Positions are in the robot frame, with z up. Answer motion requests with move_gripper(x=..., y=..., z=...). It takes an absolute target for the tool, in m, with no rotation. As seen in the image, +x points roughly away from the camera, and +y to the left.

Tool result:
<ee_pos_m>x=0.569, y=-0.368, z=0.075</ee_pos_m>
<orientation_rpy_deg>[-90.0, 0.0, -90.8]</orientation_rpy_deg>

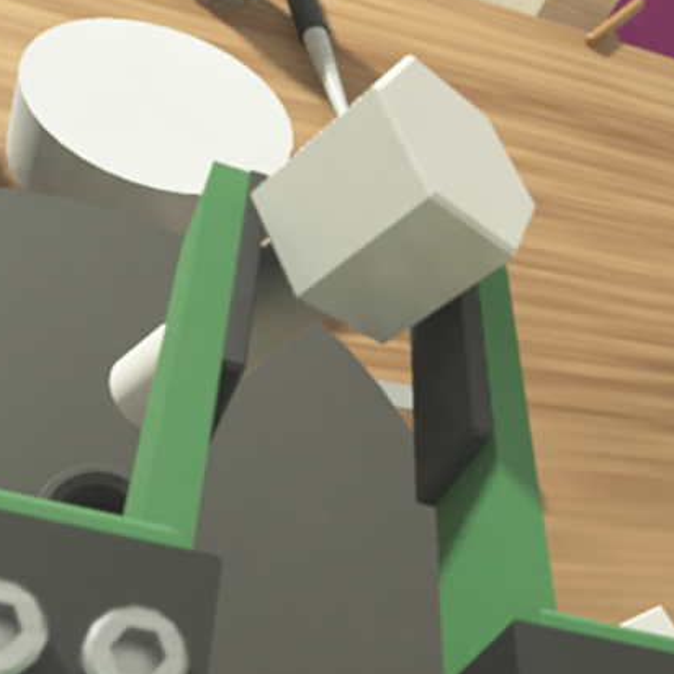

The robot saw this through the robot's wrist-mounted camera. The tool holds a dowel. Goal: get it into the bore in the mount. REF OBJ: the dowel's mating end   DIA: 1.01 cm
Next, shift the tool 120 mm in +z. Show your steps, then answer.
Now at x=0.569, y=-0.368, z=0.075
Move by x=0.000, y=0.000, z=0.120
x: 0.569 + 0.000 = 0.569
y: -0.368 + 0.000 = -0.368
z: 0.075 + 0.120 = 0.195
Answer: move_gripper(x=0.569, y=-0.368, z=0.195)

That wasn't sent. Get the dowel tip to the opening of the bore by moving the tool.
move_gripper(x=0.564, y=-0.367, z=0.056)
